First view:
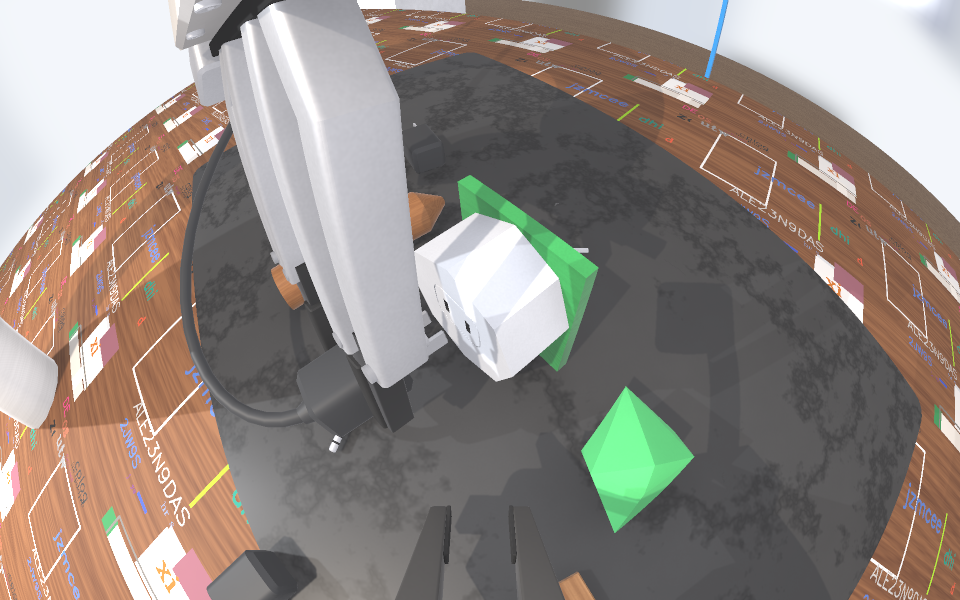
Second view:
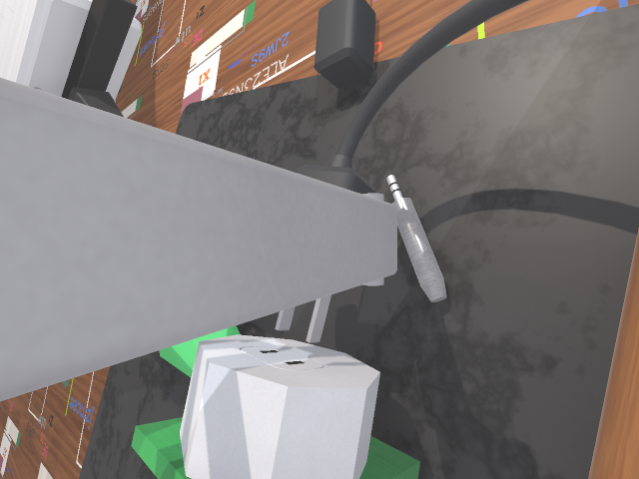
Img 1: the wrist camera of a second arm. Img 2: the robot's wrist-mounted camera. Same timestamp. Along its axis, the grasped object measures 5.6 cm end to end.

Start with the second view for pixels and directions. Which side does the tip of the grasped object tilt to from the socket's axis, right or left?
left

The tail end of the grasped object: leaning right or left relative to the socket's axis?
right

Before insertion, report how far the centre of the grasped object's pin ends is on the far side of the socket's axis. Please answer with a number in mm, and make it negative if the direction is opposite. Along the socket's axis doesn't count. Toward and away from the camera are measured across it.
-0.6

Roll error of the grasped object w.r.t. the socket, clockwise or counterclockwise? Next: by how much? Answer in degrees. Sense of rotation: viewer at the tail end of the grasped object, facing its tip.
counterclockwise, 11°

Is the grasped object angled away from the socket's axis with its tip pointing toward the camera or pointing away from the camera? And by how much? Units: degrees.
away, 1°
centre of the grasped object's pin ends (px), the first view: [436, 325]
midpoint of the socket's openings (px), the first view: [457, 316]
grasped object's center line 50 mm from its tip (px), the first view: [326, 399]
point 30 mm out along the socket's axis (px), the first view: [391, 364]
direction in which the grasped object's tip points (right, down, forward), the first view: [0.80, -0.54, 0.27]
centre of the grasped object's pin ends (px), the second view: [296, 336]
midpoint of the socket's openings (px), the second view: [281, 357]
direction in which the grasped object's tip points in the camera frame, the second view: [-0.25, 0.97, -0.09]
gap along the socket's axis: 7.5 mm
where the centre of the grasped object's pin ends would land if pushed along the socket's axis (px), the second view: [292, 359]
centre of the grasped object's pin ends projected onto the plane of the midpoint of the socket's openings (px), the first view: [452, 314]

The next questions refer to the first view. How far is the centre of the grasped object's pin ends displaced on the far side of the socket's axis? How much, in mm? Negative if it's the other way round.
+3.4
